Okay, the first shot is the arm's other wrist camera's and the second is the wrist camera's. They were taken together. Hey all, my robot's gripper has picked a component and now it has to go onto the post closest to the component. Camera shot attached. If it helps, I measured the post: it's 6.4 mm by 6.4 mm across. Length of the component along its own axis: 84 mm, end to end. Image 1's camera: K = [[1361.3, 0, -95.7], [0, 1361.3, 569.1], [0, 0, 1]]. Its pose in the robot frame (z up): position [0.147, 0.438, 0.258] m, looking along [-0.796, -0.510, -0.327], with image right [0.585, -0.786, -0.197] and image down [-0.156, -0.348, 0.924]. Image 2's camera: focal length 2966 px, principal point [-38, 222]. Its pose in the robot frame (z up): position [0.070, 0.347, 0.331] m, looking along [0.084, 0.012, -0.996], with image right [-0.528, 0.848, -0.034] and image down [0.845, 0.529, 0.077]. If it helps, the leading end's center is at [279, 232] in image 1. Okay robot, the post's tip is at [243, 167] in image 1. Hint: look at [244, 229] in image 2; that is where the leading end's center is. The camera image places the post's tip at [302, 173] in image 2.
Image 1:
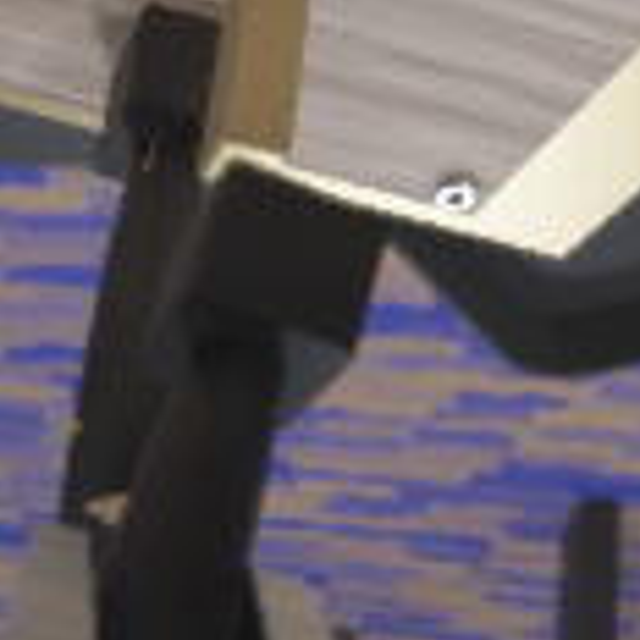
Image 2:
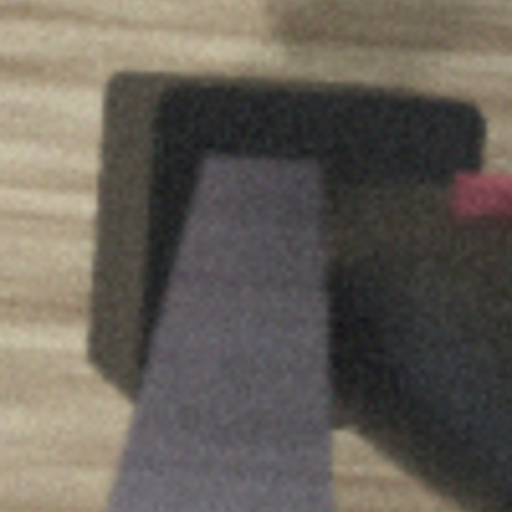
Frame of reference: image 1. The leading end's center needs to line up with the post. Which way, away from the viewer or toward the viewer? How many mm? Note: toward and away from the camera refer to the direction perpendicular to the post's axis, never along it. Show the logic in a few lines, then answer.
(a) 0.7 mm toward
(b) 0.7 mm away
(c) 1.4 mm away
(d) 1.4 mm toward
Leading end at [279, 232], post at [243, 167]
Gap along the axis ≈ 7.7 mm
Pushed straight on, it lands at [288, 160]
Its miss has a component of 9.7 px toward the viewer
Scale that way ≈ 6.96 px/mm
Offset = 9.7 / 6.96 = 1.4 mm
So: c
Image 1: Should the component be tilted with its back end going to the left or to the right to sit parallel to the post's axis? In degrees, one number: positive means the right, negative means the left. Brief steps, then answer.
Leading end at [279, 232]
30 mm back along its center line: [189, 523]
If it were straight, that would be at [239, 541]
The difference has a component of 52.5 px to the left
At about 12.54 px/mm, that's 52.5 / 12.54 = 4.2 mm
Its back end leans asin(4.2 / 30) = 8° that way, so its leading end points to the right
So: 8
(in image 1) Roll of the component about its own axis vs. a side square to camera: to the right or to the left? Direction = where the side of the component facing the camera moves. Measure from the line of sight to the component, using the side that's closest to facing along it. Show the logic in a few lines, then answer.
Across its leading end, its midline runs from [201, 201] to [357, 263]
Square to the camera, that would run from [196, 212] to [363, 253]
So it's rolled about 13° to the right
So: right
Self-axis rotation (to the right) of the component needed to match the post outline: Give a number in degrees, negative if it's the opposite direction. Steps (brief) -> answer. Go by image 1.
Across its leading end, its midline runs from [201, 201] to [357, 263]
Matched to the post, that would run from [201, 200] to [356, 264]
So it's rolled about 1° to the left
So: 1
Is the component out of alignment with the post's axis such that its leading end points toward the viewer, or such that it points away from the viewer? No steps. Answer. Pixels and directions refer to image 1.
away
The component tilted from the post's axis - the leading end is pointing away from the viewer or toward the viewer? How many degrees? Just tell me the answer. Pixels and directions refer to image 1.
3 deg away
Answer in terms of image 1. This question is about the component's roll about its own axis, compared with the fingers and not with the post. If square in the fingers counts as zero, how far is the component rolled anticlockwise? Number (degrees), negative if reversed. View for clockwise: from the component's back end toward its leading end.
0
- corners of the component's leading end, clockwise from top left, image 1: [232, 150], [398, 216], [321, 305], [173, 246]
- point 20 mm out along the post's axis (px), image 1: [217, 356]
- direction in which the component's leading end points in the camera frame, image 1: [0.34, -0.88, 0.34]
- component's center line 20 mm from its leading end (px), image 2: [342, 275]
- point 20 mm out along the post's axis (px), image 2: [337, 200]
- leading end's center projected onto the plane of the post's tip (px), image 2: [235, 217]
